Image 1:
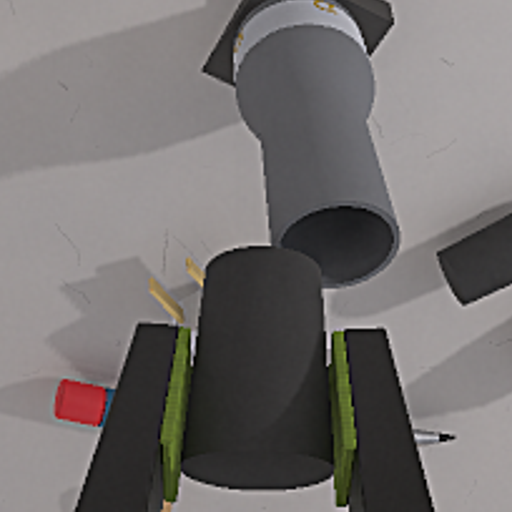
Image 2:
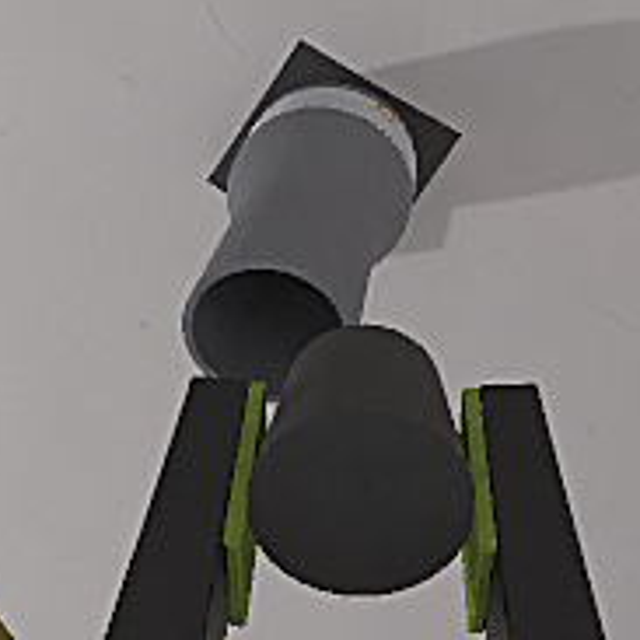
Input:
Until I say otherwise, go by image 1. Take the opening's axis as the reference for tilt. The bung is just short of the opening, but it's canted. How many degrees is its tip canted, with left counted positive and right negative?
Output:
-6°

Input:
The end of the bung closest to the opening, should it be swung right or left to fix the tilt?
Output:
It should be swung left.

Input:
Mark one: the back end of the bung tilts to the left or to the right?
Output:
left

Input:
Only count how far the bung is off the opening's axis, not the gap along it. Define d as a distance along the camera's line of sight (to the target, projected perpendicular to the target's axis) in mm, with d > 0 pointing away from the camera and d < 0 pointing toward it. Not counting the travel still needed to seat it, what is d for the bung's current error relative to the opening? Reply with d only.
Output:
-4.7

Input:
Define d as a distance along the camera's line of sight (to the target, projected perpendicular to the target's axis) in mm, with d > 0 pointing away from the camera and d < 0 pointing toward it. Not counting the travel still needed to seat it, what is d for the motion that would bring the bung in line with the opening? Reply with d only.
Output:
4.7

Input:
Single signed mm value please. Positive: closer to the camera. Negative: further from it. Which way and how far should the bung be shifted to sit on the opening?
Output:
-4.7

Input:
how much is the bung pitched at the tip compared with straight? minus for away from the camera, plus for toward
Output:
+12°

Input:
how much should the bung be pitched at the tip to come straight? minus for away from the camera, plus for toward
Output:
-12°

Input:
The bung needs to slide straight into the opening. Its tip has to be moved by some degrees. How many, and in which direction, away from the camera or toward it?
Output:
12 degrees, away from the camera.

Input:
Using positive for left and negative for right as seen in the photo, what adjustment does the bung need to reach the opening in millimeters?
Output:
-13.7 mm

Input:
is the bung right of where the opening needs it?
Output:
no

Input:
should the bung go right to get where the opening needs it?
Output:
yes
